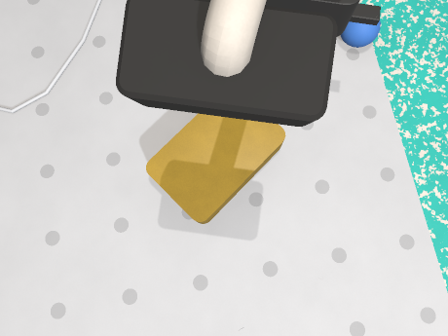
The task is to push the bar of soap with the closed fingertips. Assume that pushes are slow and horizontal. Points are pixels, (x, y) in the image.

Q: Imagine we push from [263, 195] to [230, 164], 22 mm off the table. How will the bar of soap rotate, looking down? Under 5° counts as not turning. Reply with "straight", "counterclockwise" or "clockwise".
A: straight
